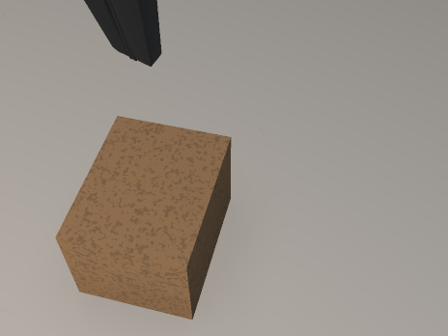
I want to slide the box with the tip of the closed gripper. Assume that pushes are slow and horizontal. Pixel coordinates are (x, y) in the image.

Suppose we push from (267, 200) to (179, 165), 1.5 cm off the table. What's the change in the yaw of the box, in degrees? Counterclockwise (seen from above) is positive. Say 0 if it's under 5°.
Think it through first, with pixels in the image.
In the image, it goes mostly left.
The center of mass is at (154, 215). Projected to the push's height, it's at (156, 229).
The push's line passes above the center of mass.
Pushing left, above the center of mass, turns it counterclockwise.
Answer: 42
